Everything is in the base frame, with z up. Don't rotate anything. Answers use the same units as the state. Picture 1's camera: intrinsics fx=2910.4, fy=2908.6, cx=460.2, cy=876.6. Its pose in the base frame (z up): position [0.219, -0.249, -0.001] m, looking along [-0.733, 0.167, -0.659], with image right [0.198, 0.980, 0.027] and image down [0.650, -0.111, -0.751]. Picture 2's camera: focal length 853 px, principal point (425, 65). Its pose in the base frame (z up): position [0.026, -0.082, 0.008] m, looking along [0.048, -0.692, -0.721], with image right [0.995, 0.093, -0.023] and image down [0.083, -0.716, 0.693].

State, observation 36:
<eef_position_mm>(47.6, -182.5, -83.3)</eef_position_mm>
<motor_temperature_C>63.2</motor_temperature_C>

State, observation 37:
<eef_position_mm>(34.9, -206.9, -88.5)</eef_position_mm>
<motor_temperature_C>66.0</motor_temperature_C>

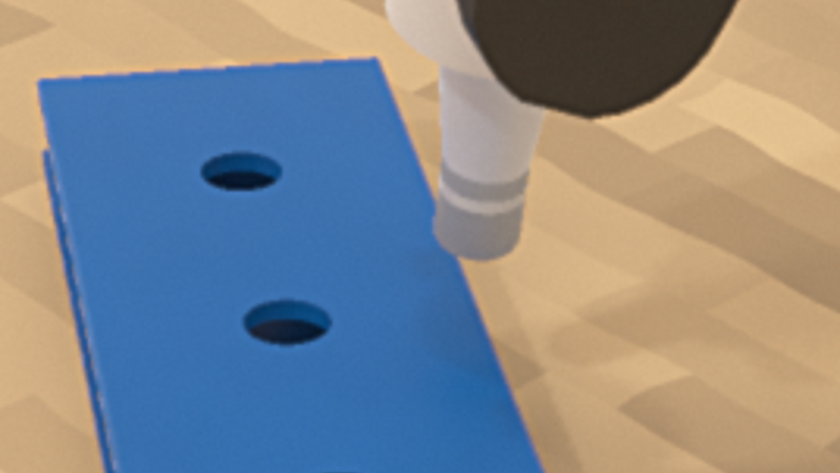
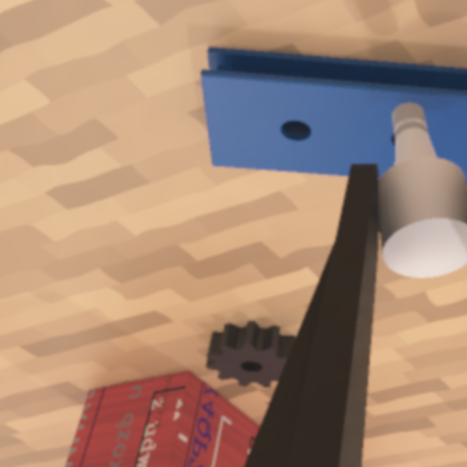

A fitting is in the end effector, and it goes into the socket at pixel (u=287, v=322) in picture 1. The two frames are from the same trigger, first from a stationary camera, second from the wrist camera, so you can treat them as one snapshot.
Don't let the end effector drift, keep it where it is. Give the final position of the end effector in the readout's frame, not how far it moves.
(34.9, -206.9, -88.5)
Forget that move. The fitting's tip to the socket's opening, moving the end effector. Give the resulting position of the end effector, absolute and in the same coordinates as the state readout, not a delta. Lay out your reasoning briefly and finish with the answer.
Now at (34.9, -206.9, -88.5)
Move by (0.6, -14.3, -5.7)
x: 34.9 + 0.6 = 35.5
y: -206.9 - 14.3 = -221.2
z: -88.5 - 5.7 = -94.2
Answer: (35.5, -221.2, -94.2)
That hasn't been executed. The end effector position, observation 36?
(47.6, -182.5, -83.3)
